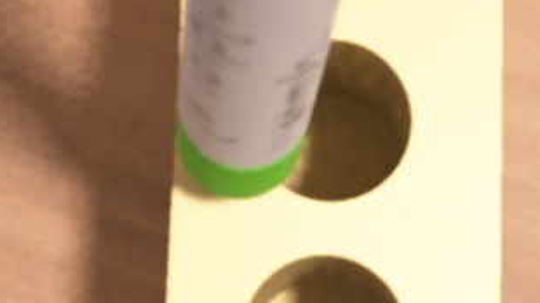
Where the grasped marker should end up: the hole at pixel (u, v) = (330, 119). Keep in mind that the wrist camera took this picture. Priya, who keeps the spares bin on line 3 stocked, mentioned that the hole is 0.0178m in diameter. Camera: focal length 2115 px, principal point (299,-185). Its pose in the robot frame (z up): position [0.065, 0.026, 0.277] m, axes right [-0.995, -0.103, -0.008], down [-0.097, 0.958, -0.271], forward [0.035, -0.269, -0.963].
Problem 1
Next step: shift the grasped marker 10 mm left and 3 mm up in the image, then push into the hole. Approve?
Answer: No. That move goes the wrong way. Tilt the grasped marker's top 4° left and 7° down in the image, pivoting on its lower end. Move the grasped marker 10 mm right and 3 mm up in the image. Then guide it straight in.
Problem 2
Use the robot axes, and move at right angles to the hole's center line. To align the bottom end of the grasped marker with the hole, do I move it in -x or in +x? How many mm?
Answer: -x, 9 mm
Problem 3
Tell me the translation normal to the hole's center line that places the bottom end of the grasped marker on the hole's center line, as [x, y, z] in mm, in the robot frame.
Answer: [-9.3, -4.3, 0.0]
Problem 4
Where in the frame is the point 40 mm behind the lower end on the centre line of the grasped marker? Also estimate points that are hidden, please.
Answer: (257,25)
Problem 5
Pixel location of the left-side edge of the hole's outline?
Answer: (249,120)
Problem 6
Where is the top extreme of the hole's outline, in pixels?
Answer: (330,38)
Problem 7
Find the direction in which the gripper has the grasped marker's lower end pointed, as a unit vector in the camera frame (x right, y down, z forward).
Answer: [-0.07, 0.39, 0.92]
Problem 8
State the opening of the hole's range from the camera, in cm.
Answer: 23.1 cm
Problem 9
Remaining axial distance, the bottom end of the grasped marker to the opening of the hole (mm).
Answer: Can't tell exactly from nearly end-on: probably 0 to 19 mm. A look from the side would help.
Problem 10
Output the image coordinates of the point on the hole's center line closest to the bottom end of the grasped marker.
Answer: (331,109)
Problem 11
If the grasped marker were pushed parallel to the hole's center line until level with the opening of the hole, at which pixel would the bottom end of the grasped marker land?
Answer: (241,150)
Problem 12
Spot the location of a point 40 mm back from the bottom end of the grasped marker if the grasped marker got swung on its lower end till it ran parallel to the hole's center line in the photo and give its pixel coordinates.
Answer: (222,84)
